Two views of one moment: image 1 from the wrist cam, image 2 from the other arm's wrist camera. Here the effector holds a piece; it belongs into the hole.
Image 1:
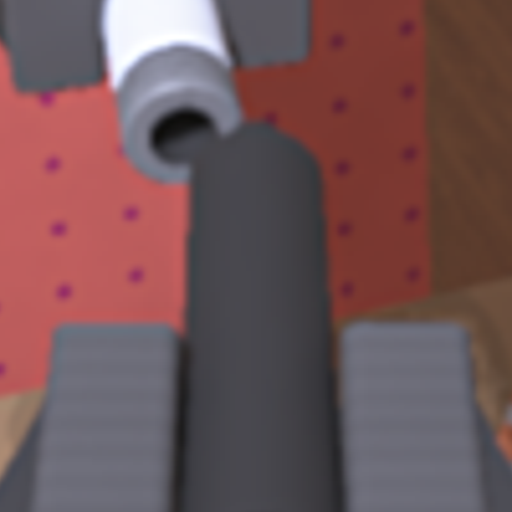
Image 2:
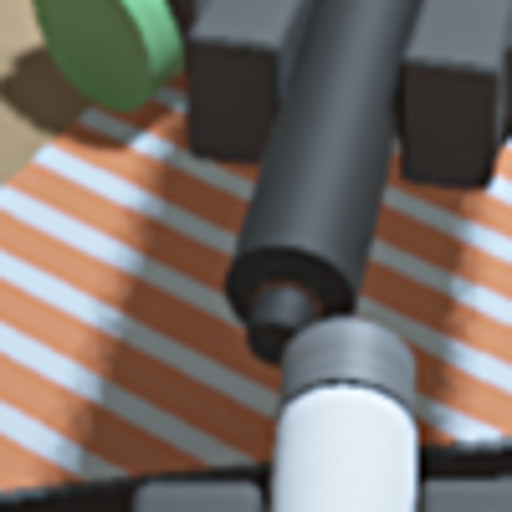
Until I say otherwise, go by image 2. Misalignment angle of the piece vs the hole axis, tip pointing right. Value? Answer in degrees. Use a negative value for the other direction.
-8
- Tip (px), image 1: (255, 144)
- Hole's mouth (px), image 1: (183, 136)
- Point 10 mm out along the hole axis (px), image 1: (199, 213)
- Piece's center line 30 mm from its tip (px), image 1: (259, 415)
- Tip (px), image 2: (276, 345)
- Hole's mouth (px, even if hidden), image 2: (348, 365)
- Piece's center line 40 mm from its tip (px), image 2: (363, 34)
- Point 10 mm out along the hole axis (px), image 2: (352, 272)
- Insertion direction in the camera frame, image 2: [-0.05, 0.48, -0.88]
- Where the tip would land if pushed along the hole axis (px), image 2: (274, 364)
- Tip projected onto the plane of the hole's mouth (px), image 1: (251, 130)
